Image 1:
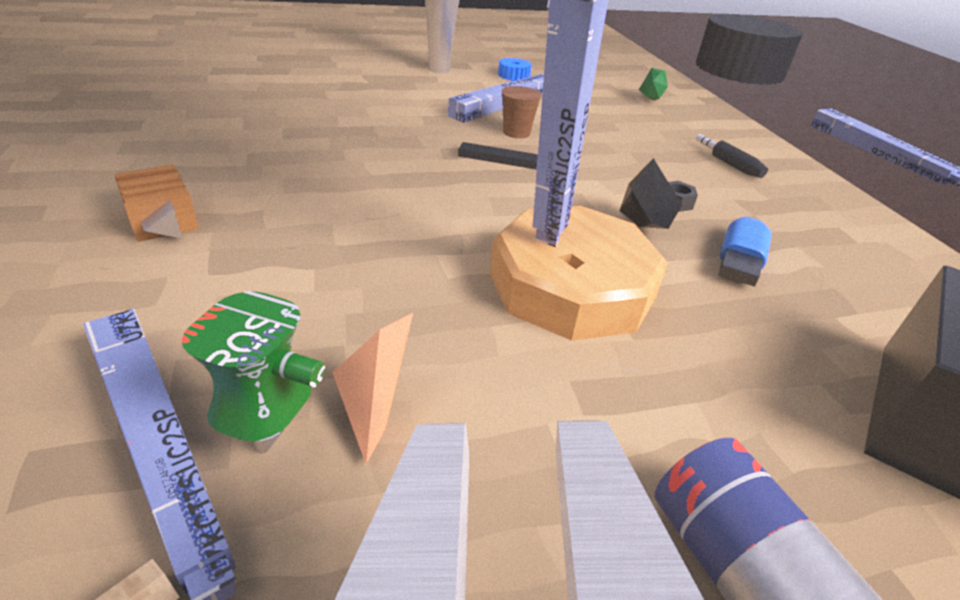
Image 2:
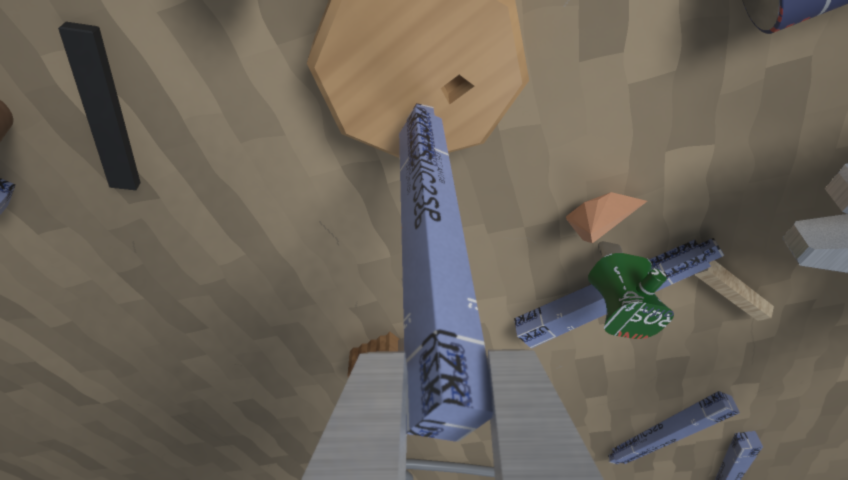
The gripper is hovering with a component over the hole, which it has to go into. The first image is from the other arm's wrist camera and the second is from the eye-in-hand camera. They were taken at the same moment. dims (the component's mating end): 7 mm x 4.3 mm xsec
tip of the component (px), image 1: (548, 240)

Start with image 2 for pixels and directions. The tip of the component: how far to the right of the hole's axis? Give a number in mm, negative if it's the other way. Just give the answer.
-9.6

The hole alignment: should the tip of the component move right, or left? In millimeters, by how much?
right, 9.6 mm
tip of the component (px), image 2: (418, 113)
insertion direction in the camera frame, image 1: [-0.08, 0.78, 0.62]

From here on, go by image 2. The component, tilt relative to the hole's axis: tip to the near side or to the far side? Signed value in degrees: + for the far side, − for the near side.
-3.2

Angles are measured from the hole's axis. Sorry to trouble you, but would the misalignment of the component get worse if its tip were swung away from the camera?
No
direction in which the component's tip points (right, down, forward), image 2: [-0.06, -0.74, 0.67]
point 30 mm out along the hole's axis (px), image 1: (593, 165)
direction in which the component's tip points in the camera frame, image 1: [-0.03, 0.75, 0.66]

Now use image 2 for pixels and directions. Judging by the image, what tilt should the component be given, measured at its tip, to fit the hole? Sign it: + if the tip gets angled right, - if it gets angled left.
2.1°

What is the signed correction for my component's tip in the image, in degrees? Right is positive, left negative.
2.1°
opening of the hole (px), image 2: (456, 88)
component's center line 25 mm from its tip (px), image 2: (425, 179)
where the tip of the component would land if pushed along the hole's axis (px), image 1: (548, 241)
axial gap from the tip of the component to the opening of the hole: 0.4 mm
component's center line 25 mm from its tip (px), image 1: (558, 165)

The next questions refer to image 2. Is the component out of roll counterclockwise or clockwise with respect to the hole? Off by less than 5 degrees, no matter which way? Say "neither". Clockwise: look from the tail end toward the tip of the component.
counterclockwise

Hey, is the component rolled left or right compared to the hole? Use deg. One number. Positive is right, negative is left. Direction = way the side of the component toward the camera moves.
-21.3
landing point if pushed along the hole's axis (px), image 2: (418, 113)
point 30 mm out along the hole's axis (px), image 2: (466, 162)

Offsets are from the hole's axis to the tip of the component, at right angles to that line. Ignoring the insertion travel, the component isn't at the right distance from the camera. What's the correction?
Bring it closer to the camera.

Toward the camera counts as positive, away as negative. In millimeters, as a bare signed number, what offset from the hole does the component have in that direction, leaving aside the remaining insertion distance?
-5.7
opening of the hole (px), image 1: (572, 260)
